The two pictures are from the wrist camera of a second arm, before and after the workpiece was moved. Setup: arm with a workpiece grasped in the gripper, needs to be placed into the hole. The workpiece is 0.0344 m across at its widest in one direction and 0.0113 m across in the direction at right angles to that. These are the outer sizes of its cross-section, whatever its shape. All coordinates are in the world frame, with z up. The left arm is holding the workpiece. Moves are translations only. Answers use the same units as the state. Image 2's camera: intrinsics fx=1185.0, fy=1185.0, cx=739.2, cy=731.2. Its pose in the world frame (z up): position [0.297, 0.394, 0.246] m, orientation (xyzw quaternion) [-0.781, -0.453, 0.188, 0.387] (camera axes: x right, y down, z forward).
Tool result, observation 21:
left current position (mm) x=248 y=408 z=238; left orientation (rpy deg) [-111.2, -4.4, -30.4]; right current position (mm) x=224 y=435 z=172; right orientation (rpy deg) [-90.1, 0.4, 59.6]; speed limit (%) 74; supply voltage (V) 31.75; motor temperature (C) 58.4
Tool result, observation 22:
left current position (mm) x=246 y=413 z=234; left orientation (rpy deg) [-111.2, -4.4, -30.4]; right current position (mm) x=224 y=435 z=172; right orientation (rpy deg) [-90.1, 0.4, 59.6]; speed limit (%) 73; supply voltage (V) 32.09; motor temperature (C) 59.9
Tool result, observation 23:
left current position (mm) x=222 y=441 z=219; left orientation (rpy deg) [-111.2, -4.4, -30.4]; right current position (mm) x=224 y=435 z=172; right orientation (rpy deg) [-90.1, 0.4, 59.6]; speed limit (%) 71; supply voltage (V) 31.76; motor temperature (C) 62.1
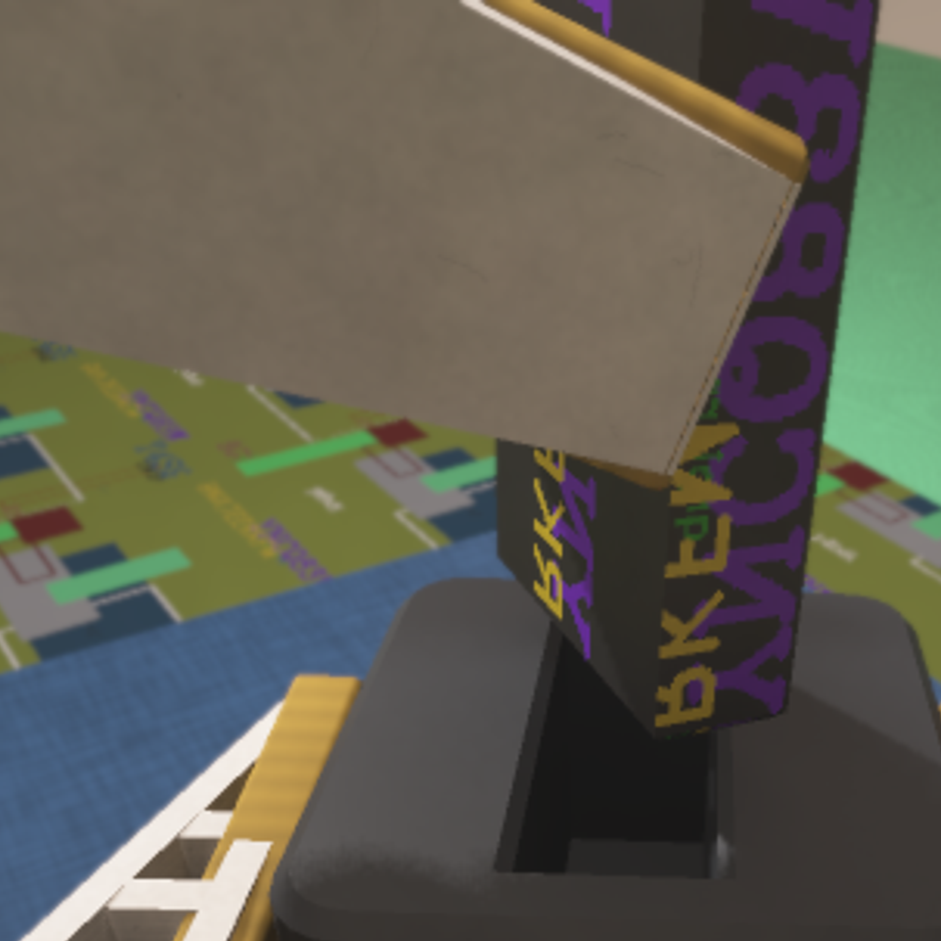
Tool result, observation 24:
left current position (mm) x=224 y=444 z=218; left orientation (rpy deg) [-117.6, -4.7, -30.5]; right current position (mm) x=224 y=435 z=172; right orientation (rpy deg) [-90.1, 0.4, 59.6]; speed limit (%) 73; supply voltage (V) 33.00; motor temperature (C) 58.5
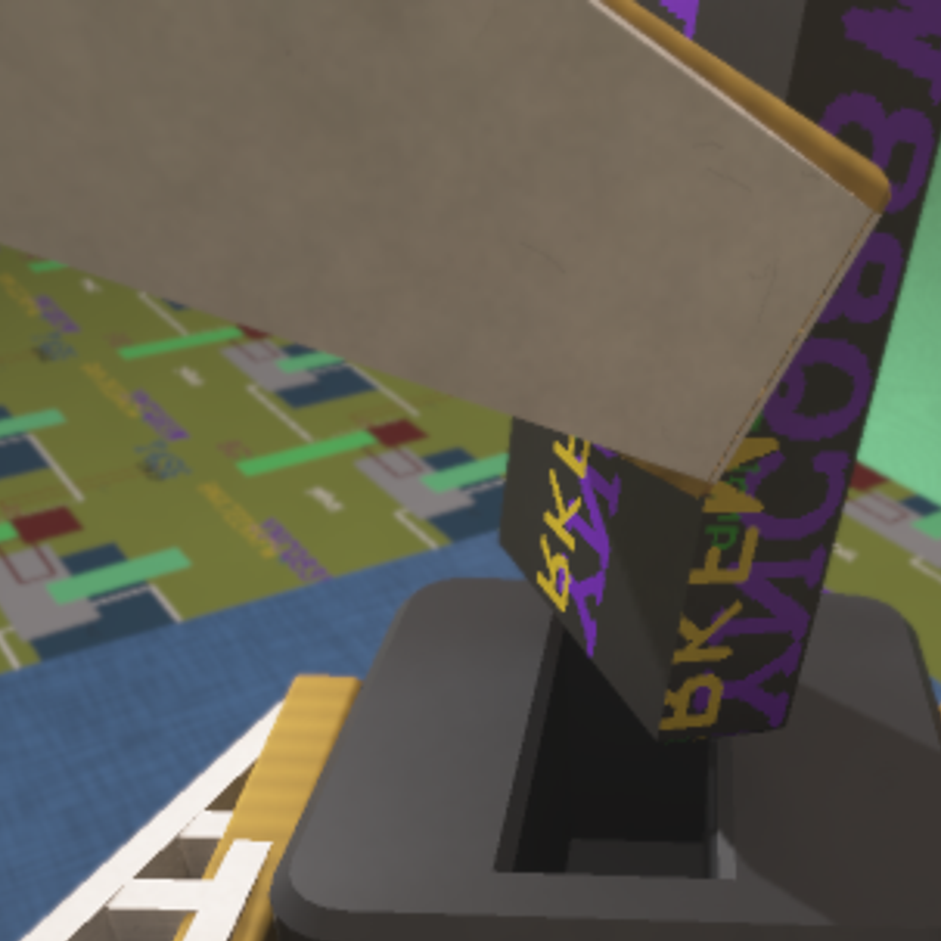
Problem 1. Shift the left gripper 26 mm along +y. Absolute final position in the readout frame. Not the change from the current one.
x=224 y=470 z=218
